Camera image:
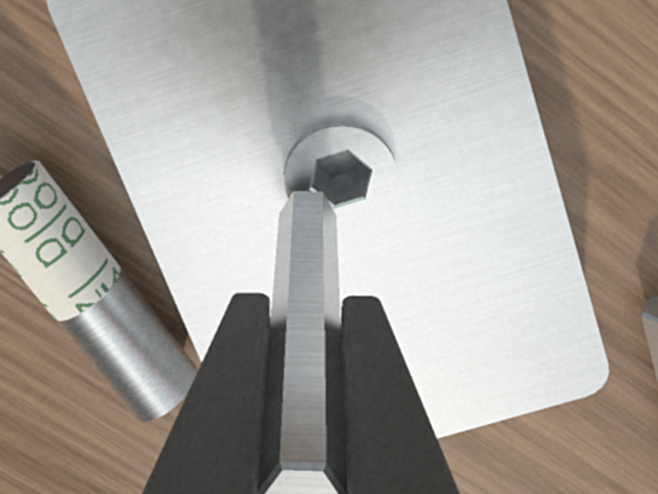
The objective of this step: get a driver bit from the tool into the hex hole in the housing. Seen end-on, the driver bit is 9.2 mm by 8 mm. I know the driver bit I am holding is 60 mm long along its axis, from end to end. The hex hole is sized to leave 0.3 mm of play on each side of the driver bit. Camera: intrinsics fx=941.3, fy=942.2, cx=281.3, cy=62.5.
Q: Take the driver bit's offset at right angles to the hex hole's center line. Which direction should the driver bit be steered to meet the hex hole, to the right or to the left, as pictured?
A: It should be steered to the right.

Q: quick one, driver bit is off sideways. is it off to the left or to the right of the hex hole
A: to the left

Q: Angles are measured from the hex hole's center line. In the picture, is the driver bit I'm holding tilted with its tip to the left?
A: No

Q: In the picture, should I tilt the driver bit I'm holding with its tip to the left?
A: Yes

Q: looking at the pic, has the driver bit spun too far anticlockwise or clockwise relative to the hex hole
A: clockwise

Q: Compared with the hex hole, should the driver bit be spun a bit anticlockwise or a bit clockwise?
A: anticlockwise

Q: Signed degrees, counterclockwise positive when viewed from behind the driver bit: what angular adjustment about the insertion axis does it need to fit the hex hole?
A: +20

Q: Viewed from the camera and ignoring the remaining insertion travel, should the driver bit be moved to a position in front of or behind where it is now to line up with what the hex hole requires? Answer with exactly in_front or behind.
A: in_front
